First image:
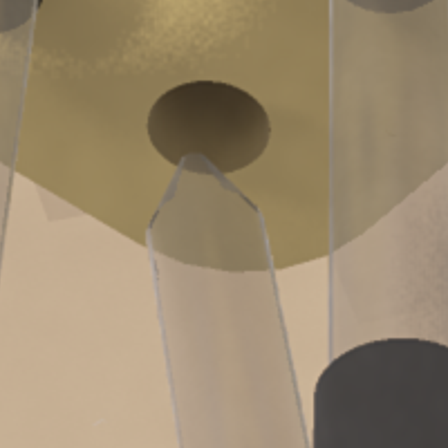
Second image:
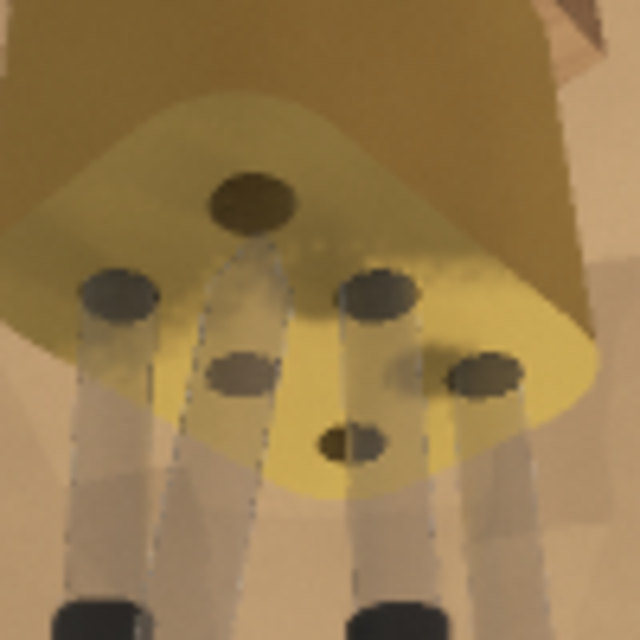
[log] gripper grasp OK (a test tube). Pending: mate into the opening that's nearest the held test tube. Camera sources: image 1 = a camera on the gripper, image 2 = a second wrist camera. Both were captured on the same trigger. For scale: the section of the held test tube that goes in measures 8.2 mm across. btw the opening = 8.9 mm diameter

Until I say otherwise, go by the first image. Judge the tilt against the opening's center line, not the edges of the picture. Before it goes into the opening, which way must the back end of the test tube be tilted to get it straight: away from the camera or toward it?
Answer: The back end must be tilted 2° away from the camera.
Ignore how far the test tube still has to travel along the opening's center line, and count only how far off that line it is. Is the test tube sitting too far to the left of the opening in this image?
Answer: Yes
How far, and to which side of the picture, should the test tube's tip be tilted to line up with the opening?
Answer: 9° to the right
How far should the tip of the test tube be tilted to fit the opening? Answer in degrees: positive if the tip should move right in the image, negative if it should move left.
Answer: +9°
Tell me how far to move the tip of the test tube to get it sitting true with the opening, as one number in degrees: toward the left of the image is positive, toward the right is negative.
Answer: -9°
